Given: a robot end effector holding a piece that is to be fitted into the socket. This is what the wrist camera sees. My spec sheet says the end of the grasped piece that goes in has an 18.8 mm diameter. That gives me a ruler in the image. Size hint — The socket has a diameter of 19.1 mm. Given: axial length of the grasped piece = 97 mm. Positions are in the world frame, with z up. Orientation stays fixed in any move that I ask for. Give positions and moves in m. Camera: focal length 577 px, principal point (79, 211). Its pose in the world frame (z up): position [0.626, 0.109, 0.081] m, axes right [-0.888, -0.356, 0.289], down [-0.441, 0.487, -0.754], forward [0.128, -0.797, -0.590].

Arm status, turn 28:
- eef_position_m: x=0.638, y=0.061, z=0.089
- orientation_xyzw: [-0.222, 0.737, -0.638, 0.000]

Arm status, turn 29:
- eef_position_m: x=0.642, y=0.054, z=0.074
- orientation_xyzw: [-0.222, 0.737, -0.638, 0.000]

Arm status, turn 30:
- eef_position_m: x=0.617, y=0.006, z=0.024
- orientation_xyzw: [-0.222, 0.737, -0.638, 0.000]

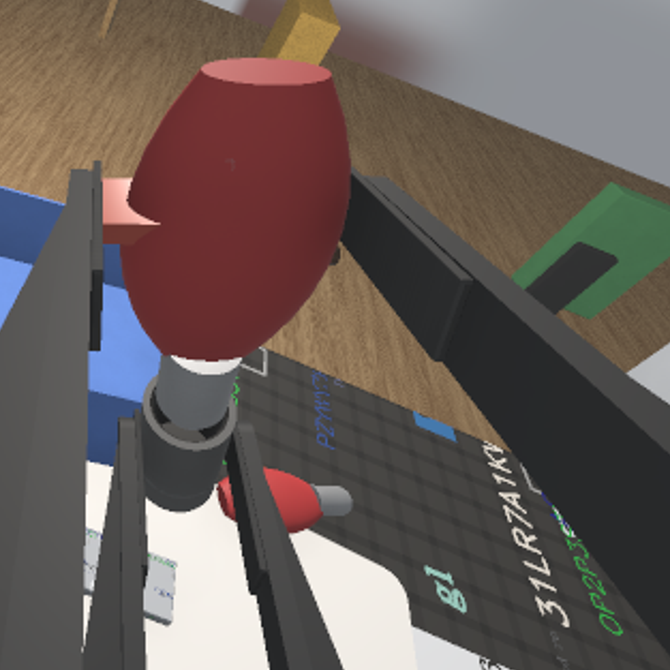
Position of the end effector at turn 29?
x=0.642, y=0.054, z=0.074
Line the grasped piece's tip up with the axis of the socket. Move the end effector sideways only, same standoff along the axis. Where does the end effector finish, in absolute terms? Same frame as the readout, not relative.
x=0.617, y=0.006, z=0.024
